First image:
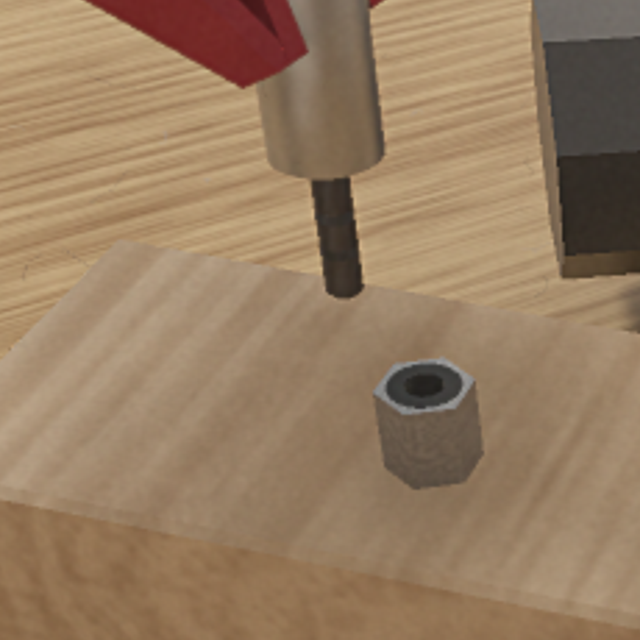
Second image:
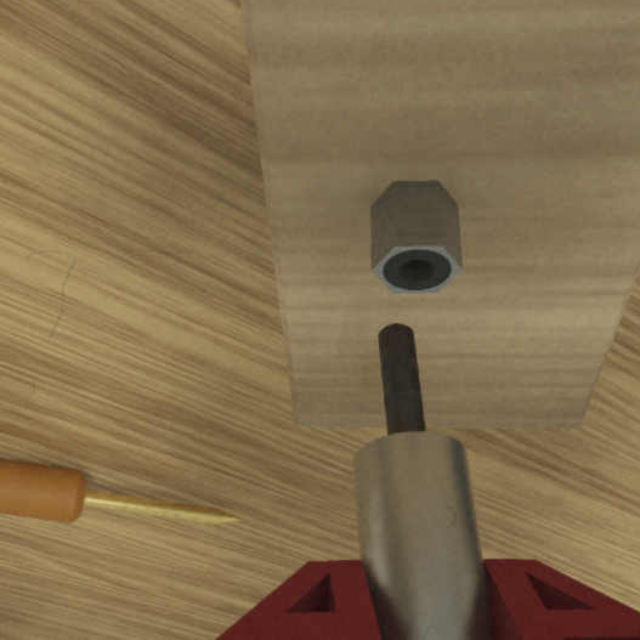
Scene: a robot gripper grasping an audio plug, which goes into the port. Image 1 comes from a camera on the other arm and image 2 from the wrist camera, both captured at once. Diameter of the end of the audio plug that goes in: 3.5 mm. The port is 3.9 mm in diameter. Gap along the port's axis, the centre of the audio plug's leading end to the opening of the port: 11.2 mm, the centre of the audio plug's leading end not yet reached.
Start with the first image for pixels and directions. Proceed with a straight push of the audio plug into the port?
No. Swing the audio plug's back end 4° towards the camera, pivoting on its tip. Shift the audio plug 6.0 mm right. Then slide it straight in.
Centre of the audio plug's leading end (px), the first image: (345, 292)
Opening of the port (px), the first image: (424, 385)
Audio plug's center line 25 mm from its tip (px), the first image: (310, 33)
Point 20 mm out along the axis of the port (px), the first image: (400, 204)
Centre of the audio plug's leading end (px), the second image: (395, 330)
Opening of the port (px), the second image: (416, 270)
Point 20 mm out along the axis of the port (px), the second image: (424, 435)
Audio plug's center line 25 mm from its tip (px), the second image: (422, 577)
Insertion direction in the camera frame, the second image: [0.05, -0.83, 0.56]
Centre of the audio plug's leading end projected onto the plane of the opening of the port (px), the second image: (392, 240)
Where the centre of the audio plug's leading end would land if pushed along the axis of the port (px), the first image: (361, 391)
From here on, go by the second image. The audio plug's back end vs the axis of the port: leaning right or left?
Right
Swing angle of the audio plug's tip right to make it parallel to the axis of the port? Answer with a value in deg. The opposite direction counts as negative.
4
